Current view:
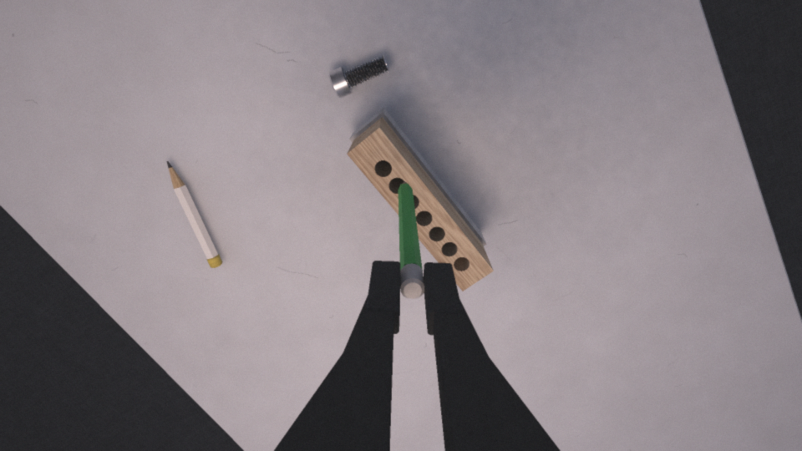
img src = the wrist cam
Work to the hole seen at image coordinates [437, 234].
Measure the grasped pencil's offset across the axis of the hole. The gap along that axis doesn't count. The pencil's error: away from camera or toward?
Toward the camera.
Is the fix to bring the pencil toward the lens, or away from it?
Away from the lens, 42 mm.
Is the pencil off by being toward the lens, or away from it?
Toward the lens, 42 mm.
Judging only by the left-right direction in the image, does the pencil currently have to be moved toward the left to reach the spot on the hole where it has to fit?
No
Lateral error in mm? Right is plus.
-15 mm
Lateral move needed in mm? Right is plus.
15 mm
